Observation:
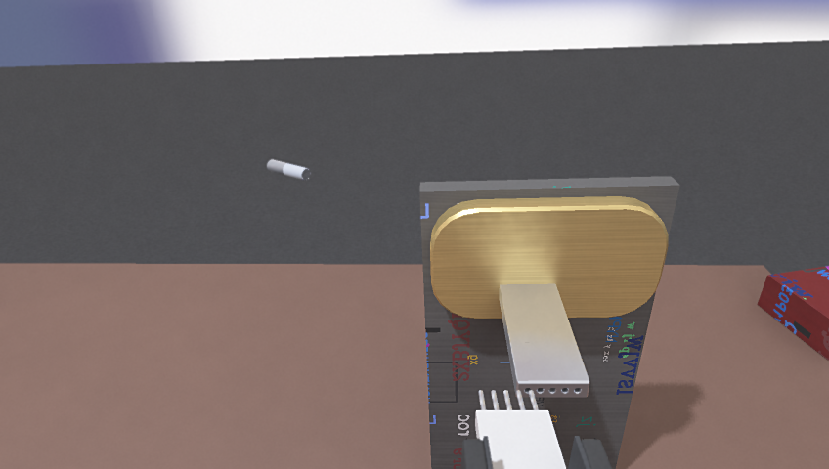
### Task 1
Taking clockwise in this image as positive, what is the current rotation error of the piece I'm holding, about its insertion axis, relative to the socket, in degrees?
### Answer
+2°
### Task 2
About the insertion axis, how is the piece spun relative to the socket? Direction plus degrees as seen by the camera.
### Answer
CW 2°
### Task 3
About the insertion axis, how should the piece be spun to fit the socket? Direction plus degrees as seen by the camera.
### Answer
CCW 2°
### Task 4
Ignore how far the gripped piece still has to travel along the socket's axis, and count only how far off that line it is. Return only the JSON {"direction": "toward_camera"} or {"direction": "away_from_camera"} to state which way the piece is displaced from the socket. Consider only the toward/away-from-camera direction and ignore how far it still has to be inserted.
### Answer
{"direction": "toward_camera"}
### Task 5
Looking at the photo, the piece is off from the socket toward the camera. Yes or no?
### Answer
Yes
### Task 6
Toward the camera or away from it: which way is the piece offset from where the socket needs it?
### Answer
Toward
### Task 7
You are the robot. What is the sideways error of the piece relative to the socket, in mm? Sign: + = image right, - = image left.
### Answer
-9 mm
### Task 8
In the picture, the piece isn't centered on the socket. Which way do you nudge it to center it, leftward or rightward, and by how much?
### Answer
Rightward, 9 mm
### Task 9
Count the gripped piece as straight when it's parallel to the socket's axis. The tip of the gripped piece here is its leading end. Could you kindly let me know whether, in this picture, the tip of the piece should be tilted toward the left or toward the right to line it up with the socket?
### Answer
The tip should be tilted toward the right.
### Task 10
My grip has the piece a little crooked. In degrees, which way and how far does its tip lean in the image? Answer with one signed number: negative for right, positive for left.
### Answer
3°
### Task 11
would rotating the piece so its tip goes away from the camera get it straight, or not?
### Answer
no
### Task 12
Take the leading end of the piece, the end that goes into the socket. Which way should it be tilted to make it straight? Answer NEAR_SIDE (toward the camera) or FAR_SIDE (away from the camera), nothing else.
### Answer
NEAR_SIDE
